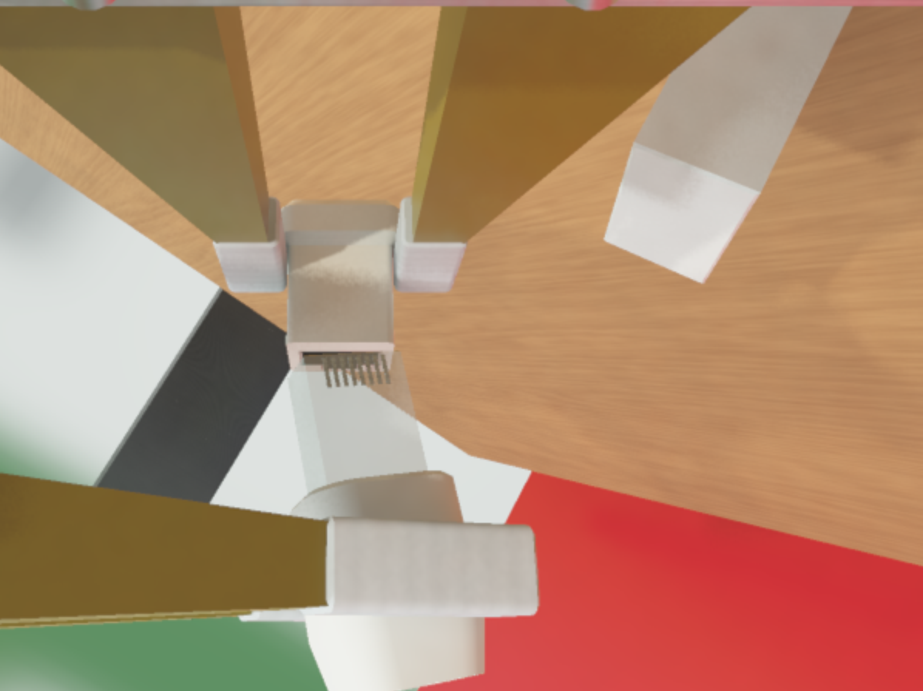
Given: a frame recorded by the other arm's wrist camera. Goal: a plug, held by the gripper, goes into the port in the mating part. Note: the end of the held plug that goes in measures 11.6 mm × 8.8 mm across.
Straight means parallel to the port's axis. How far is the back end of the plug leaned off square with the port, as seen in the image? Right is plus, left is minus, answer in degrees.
11°
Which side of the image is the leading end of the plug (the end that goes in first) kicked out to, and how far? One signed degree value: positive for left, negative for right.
11°
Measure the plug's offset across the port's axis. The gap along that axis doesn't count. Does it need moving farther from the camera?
Yes.
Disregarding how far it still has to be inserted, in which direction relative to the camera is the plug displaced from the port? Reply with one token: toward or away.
toward
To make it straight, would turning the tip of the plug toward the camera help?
Yes
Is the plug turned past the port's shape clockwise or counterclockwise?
clockwise
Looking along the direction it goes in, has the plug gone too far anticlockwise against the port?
No
